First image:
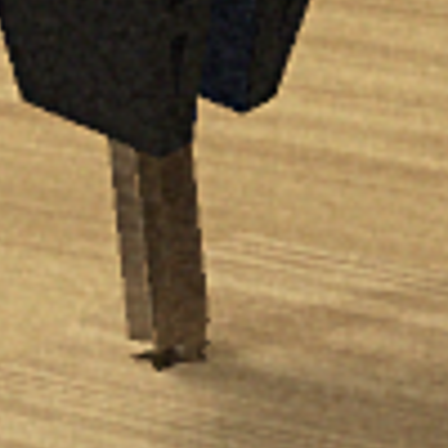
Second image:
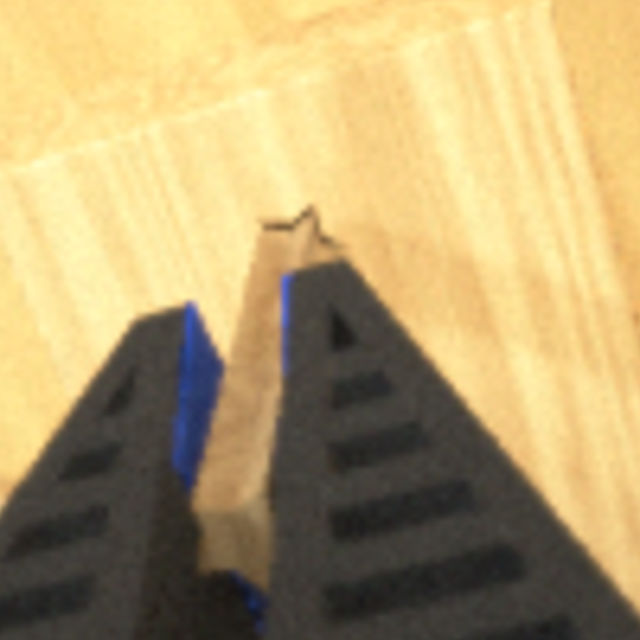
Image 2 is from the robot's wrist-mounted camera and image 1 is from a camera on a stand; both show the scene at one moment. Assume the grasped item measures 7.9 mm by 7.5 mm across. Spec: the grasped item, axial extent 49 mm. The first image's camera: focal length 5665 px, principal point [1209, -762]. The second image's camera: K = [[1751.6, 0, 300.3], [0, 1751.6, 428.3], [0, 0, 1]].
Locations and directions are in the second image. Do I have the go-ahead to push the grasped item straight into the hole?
Yes. It's lined up and straight, so push it straight in.
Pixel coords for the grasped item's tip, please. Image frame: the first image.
[172, 335]
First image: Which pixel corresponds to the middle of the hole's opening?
[173, 353]
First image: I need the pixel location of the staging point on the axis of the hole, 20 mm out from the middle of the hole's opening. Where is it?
[154, 156]
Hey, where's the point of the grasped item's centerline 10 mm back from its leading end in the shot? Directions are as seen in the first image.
[162, 237]
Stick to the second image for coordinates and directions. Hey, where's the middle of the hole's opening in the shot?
[298, 246]
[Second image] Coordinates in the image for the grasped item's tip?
[297, 255]
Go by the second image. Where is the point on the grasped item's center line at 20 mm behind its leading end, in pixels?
[280, 350]
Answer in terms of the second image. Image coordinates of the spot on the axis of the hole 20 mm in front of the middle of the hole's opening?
[281, 340]
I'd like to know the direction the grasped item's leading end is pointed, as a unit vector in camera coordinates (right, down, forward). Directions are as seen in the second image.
[0.07, -0.46, 0.88]
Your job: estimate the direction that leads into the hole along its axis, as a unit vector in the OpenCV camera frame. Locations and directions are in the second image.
[0.07, -0.46, 0.88]
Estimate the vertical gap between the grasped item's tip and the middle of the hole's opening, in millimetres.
2
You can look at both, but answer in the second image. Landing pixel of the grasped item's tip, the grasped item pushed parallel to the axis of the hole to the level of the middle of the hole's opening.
[299, 247]
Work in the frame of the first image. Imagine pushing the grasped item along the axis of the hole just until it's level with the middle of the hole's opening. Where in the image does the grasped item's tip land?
[174, 353]
